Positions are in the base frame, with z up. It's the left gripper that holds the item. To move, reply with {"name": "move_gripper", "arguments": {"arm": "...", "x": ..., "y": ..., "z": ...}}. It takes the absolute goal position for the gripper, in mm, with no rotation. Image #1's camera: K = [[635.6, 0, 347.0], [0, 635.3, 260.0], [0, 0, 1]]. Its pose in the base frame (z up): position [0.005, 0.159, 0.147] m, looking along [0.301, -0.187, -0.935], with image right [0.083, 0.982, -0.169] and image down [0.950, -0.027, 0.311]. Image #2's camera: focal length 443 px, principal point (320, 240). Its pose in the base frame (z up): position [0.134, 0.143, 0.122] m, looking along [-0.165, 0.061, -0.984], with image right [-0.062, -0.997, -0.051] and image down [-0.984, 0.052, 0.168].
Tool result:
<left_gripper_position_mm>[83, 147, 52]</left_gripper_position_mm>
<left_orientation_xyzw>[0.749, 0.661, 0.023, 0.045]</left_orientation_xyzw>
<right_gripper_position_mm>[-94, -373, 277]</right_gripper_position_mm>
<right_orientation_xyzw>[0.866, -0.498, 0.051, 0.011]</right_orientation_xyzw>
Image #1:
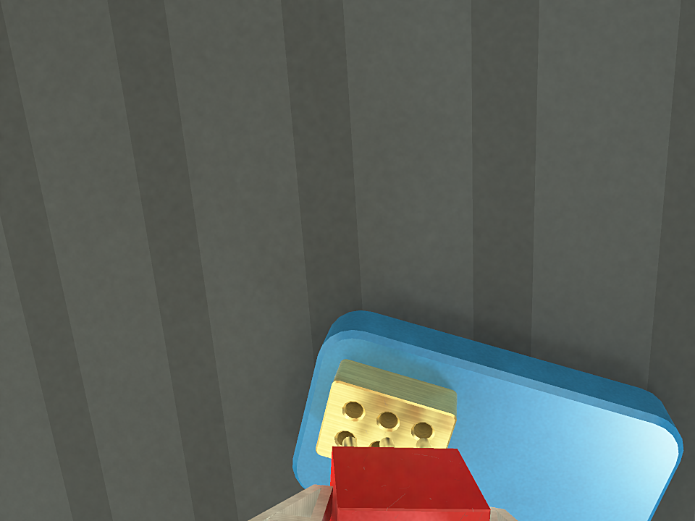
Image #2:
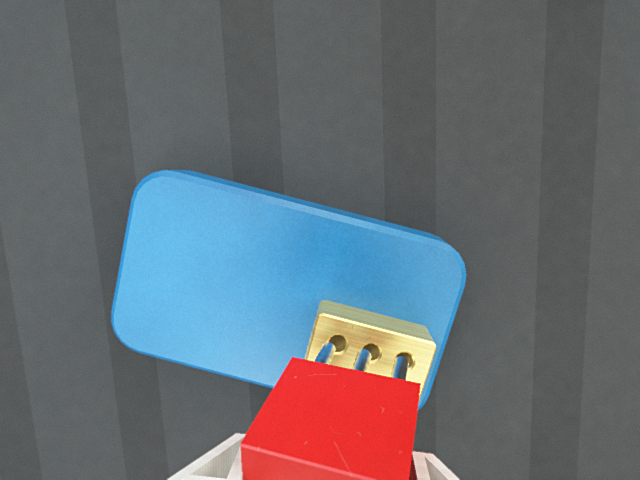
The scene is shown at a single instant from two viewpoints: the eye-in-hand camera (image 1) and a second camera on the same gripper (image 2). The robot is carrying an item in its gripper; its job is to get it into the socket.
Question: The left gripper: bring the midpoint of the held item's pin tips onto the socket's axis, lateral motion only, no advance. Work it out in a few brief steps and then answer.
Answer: Now at [83, 147, 52]
Move by [-2, -1, 0]
x: 83 - 2 = 81
y: 147 - 1 = 146
z: 52 + 0 = 52
Final answer: {"name": "move_gripper", "arguments": {"arm": "left", "x": 81, "y": 146, "z": 52}}
